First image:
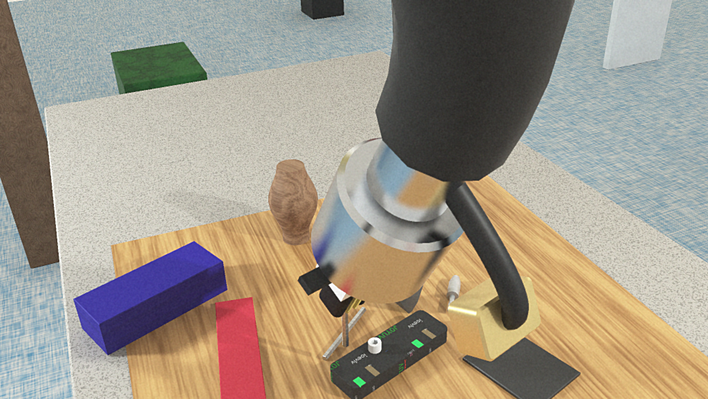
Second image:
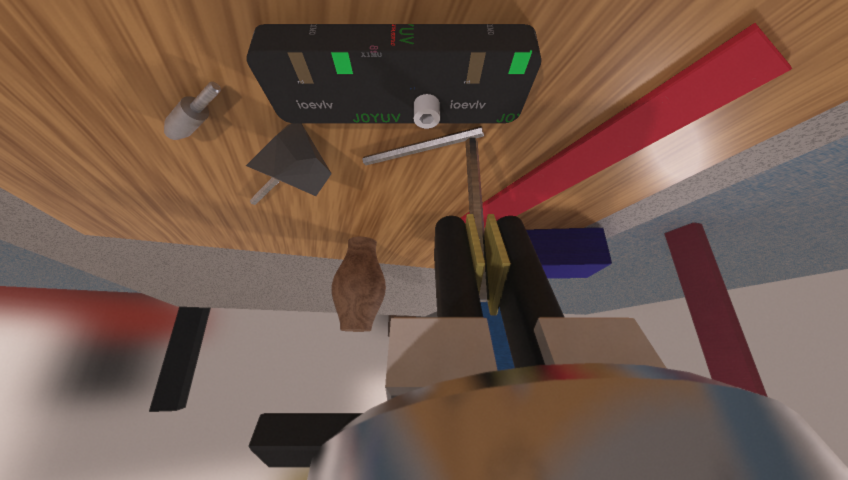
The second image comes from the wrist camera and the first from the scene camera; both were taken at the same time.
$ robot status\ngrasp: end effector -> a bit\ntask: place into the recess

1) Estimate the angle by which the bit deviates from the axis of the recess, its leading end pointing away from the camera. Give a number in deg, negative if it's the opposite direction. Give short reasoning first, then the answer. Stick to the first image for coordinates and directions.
Leading end at [345, 345]
20 mm back along its center line: [344, 323]
If it were straight, that would be at [344, 323]
The difference has a component of 0.1 px away from the camera
At about 0.98 px/mm, that's 0.1 / 0.98 = 0.1 mm
Its tail end leans asin(0.1 / 20) = 0° that way
So: 0
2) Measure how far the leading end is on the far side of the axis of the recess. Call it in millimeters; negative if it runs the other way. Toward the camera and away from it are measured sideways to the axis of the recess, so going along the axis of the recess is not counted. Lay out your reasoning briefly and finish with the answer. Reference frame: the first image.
The first image: leading end at [345, 345], recess at [374, 342]
The second image: leading end at [471, 140], recess at [426, 119]
Let g be the gap along the axis, d the offset away from the first image's camera, and s the offset to the right in the first image
s ≈ -20.2 mm
In the first image it looks -2.0 mm out along the axis: 0.74 g + 0.68 d + 0.02 s = -2.0
In the second image it looks 16.9 mm across the axis (right is positive): -0.66 d - 0.75 s = 16.9
Solving: g = 0.3 mm, d = -2.7 mm
So: -2.7
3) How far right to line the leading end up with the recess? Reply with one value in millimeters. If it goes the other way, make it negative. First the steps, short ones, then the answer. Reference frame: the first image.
Leading end at [345, 345], recess at [374, 342]
Gap along the axis ≈ 0.2 mm
Pushed straight in, it lands at [345, 345]
Its miss has a component of 29.0 px left
Scale that way ≈ 1.43 px/mm
Offset = 29.0 / 1.43 = 20.3 mm
So: 20.3
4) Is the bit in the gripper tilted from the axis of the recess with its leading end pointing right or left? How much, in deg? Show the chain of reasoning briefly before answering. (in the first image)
Leading end at [345, 345]
20 mm back along its center line: [344, 323]
If it were straight, that would be at [344, 323]
The difference has a component of 0.3 px right
At about 1.47 px/mm, that's 0.3 / 1.47 = 0.2 mm
Its tail end leans asin(0.2 / 20) = 1° that way, so its leading end points left
So: left, 1°
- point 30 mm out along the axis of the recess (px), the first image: [374, 308]
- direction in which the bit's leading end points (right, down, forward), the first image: [0.02, 0.86, 0.50]
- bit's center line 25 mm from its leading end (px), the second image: [475, 197]
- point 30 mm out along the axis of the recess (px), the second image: [427, 194]
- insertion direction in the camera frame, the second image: [0.00, -0.93, 0.37]
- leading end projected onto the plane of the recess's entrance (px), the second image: [471, 140]
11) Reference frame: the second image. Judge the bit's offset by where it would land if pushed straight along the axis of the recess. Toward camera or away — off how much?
12.9 mm away from the camera.
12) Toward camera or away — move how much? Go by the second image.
12.9 mm toward the camera.
